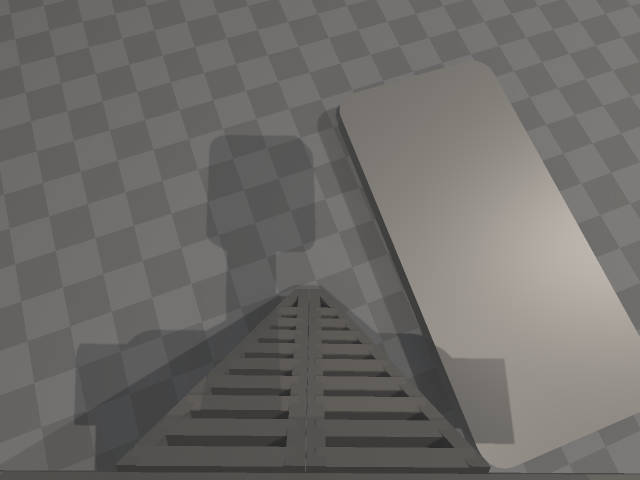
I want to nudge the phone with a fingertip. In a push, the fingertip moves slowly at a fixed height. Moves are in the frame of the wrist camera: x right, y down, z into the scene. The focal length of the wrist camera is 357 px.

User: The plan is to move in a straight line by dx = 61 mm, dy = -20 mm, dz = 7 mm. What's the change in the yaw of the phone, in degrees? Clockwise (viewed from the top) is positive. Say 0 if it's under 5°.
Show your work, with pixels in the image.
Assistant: The push goes from [309, 296] to [474, 238].
In the image, it goes mostly right.
The center of mass is at [481, 236].
The push's line passes through the center of mass.
Pushing right, through the center of mass, slides it with almost no turn.
Answer: 0

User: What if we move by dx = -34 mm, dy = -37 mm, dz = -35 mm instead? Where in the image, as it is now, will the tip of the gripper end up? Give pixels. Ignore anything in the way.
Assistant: [168, 171]

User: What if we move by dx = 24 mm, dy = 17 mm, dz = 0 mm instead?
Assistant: [378, 345]

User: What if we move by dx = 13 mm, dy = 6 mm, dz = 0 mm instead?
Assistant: [345, 311]
